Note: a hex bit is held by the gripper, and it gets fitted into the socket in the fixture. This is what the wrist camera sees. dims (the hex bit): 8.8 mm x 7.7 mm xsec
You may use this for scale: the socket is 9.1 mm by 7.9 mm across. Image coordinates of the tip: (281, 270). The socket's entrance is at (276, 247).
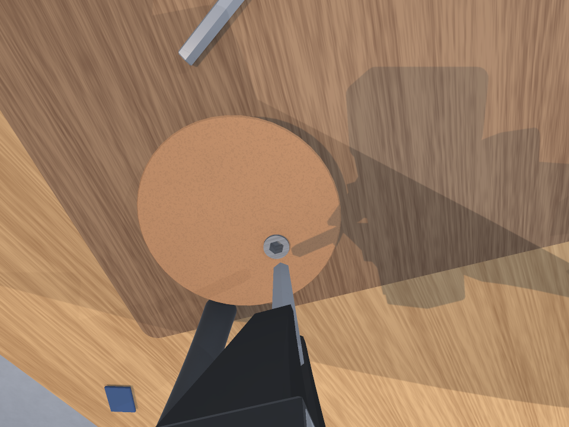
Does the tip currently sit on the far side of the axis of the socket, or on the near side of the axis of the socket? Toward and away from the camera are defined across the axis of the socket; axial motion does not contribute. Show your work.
Tip at (281, 270), socket at (276, 247)
Gap along the axis ≈ 19.5 mm
Pushed straight in, it lands at (281, 251)
Its miss has a component of 4.0 px to the far side
Scale that way ≈ 1.49 px/mm
Offset = 4.0 / 1.49 = 2.7 mm
=> far side
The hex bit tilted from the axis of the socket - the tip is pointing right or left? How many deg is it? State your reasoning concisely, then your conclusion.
Tip at (281, 270)
30 mm back along its center line: (283, 295)
If it were straight, that would be at (281, 313)
The difference has a component of 1.5 px right
At about 2.54 px/mm, that's 1.5 / 2.54 = 0.6 mm
Its back end leans asin(0.6 / 30) = 1° that way, so its tip points left
=> 1° left
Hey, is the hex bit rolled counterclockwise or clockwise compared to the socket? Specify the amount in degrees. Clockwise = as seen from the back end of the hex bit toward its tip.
20° counterclockwise
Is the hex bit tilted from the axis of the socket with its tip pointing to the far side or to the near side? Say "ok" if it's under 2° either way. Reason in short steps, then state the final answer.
If it were straight, the hex bit would be seen about 33° from end-on
It's seen about 19° from end-on
Its back end leans 33 - 19 = 14° to the near side, so its tip points to the far side
=> far side
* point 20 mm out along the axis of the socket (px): (275, 266)
